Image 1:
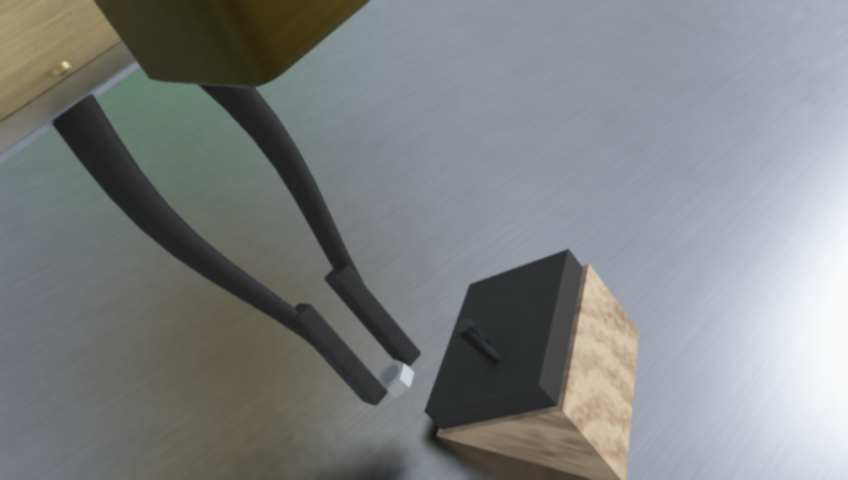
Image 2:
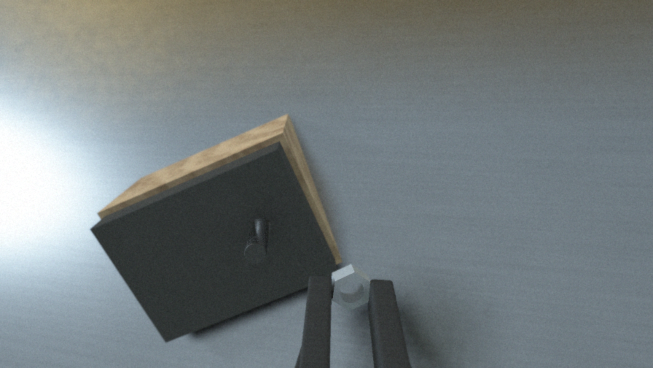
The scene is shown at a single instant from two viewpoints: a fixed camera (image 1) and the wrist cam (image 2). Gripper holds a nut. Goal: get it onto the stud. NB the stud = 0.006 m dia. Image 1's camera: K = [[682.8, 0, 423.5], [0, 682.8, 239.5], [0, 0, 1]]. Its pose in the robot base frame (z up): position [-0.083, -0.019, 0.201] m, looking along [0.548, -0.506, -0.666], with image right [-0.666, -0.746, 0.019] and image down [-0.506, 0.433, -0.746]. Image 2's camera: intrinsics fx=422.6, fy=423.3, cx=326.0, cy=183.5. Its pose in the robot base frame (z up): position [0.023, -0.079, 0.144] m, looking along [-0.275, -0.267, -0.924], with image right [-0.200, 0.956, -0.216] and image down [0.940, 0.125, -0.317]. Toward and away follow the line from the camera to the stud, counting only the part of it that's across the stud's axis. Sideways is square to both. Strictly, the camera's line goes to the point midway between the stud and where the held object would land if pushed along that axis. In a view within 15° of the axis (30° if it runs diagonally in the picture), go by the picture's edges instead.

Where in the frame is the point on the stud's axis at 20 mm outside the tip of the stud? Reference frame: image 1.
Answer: (424, 281)

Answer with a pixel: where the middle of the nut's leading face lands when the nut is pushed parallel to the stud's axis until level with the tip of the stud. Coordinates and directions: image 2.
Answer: (347, 281)

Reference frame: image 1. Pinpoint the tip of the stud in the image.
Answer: (462, 325)

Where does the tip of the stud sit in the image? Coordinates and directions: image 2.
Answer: (255, 253)

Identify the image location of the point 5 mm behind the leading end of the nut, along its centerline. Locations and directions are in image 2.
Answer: (351, 291)

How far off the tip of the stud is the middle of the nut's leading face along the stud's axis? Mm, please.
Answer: 0.7 mm

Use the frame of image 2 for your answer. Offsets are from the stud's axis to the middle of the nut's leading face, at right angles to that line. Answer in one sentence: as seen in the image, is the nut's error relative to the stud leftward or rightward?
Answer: Its error is rightward.

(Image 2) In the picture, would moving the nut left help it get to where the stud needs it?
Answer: Yes

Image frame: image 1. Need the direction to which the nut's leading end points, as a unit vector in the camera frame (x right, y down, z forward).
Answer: [0.61, 0.63, 0.47]

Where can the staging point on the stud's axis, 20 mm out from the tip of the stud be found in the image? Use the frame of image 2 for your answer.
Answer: (244, 296)

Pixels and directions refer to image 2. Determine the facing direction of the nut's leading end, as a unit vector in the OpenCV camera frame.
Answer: [-0.14, -0.25, 0.96]

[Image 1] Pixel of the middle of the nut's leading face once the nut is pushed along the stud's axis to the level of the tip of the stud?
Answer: (402, 384)

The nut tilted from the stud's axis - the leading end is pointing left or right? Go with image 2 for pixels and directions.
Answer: Left

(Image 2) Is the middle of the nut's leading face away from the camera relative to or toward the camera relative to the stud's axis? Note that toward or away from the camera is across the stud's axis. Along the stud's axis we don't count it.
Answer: Away

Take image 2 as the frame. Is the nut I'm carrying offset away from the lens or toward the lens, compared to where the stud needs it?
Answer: It's offset away from the lens.

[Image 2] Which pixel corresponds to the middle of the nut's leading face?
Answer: (348, 282)

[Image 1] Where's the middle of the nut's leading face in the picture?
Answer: (400, 383)

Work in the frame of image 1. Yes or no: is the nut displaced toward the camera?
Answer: Yes

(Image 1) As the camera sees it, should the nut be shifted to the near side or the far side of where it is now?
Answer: the far side
